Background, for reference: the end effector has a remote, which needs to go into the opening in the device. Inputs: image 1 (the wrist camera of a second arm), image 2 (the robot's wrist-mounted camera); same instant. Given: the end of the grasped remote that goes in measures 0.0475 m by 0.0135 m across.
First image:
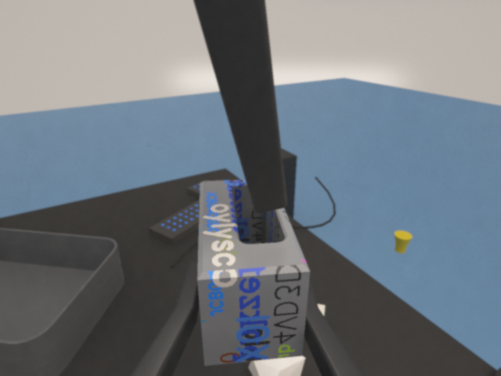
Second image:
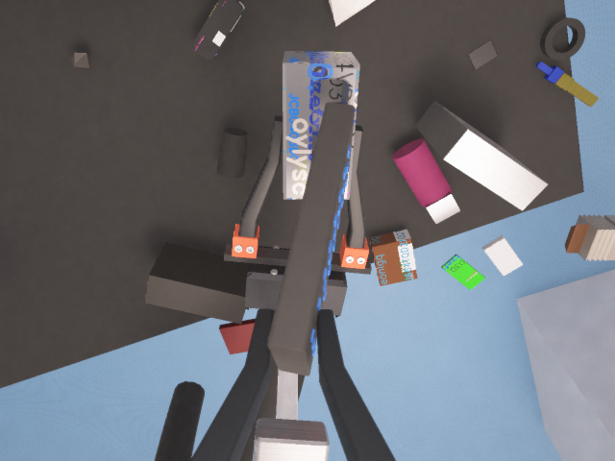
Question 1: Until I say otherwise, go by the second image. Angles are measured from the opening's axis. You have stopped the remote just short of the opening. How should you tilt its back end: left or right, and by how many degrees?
Right, 19°
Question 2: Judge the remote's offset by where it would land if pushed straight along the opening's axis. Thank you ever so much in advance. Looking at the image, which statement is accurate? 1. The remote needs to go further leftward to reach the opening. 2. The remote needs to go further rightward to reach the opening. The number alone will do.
1
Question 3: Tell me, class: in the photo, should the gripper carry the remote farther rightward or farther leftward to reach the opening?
It should carry it farther leftward.
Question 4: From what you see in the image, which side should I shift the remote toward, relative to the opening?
The left
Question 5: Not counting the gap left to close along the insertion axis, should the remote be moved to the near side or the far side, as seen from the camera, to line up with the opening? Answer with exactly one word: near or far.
far
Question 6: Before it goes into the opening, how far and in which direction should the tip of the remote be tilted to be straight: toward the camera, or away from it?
29° away from the camera
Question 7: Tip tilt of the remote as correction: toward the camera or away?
As correction, the tip should be tilted 29° away from the camera.
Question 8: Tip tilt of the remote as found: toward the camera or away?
As found, the tip is tilted 29° toward the camera.
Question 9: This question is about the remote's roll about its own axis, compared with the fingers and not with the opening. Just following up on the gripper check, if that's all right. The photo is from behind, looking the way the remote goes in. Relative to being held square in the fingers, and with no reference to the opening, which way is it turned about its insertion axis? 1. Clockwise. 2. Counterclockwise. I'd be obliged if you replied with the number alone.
2
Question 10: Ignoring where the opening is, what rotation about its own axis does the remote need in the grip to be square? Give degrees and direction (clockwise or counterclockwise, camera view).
3° clockwise
